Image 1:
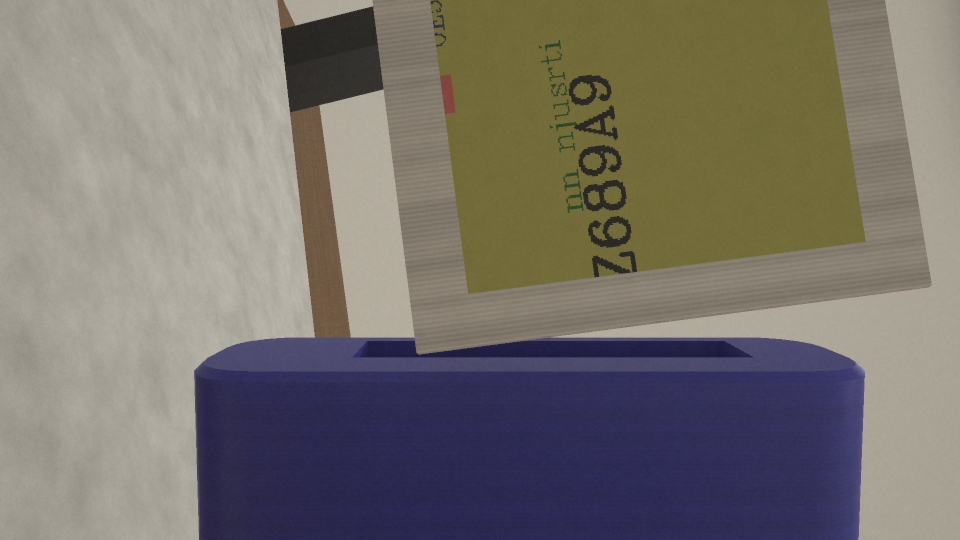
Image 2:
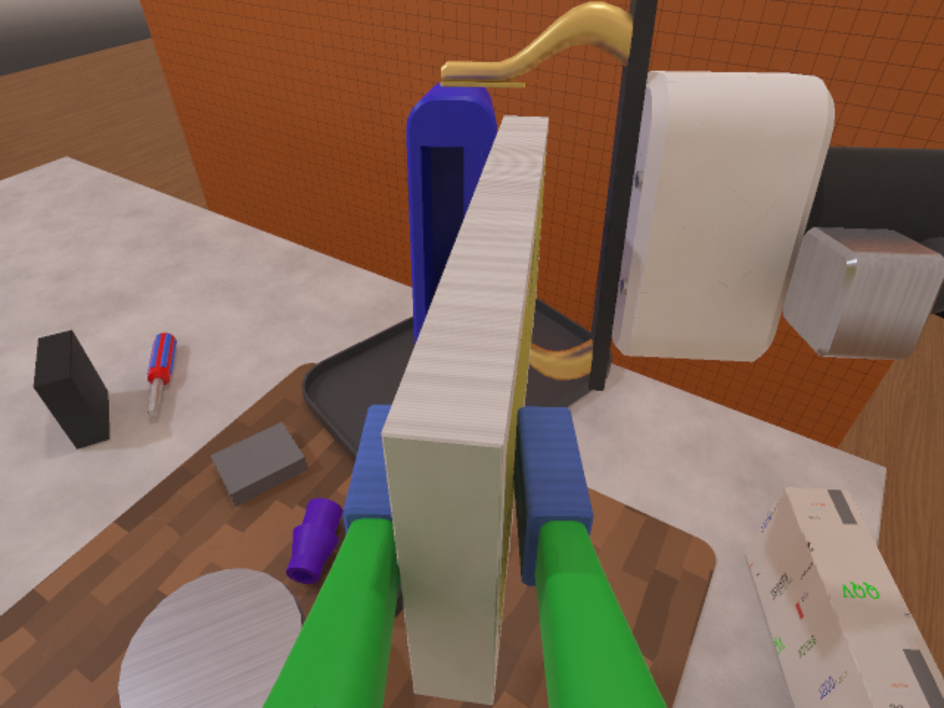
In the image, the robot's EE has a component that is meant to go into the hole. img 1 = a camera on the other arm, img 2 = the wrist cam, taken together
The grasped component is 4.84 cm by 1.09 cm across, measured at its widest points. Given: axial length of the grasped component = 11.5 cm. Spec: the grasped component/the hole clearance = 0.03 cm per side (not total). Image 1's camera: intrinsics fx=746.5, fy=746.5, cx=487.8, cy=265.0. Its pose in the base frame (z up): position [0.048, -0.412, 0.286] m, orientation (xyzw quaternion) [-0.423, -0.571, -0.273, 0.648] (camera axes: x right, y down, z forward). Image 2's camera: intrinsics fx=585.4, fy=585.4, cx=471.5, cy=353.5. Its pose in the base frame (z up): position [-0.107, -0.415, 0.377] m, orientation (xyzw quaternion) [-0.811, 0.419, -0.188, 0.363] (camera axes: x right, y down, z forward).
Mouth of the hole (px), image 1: (549, 348)
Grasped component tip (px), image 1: (661, 320)
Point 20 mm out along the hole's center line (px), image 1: (550, 194)
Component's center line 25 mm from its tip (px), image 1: (626, 77)
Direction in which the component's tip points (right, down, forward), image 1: [0.13, 0.99, -0.06]
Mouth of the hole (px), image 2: (443, 236)
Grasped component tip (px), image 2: (521, 210)
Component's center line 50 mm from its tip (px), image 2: (504, 304)
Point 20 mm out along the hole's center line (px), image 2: (439, 258)
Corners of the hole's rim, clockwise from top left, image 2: (420, 146), (463, 146), (463, 314), (425, 313)
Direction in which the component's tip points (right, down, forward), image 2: [0.14, -0.58, 0.81]
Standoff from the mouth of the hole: 7 mm
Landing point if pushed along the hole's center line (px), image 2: (520, 204)
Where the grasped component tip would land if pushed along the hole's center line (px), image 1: (660, 388)
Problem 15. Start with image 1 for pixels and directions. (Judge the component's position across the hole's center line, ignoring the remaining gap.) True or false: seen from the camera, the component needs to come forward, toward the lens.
False
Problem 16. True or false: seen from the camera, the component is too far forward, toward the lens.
True
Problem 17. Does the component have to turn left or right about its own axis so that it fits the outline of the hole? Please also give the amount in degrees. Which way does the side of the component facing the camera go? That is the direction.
0°
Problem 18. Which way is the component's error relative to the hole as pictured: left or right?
Right
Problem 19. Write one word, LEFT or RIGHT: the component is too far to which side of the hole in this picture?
RIGHT
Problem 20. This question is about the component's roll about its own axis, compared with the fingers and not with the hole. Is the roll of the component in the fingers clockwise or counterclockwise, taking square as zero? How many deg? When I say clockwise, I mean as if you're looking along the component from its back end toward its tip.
Counterclockwise, 1°
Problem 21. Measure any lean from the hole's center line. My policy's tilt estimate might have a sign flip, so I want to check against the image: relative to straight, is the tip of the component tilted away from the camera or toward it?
The tip is tilted toward the camera.
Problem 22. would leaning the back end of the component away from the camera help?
no
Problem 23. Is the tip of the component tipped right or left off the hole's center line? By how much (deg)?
Right, 8°
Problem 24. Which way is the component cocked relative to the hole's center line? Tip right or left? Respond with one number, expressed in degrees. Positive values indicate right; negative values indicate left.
8
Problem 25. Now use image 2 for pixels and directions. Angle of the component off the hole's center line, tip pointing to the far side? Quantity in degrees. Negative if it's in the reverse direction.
-7
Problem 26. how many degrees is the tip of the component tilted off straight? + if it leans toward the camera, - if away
+7°
